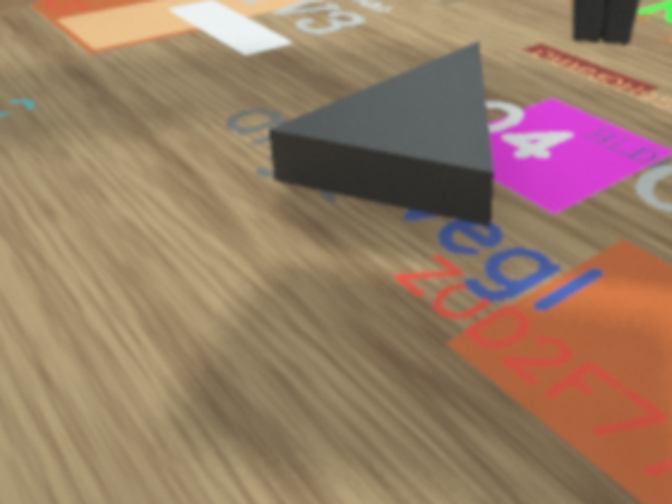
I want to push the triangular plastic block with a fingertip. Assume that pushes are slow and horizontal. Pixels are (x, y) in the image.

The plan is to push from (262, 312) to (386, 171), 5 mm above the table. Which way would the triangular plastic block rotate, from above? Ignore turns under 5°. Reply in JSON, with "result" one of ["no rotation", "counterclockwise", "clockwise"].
{"result": "no rotation"}
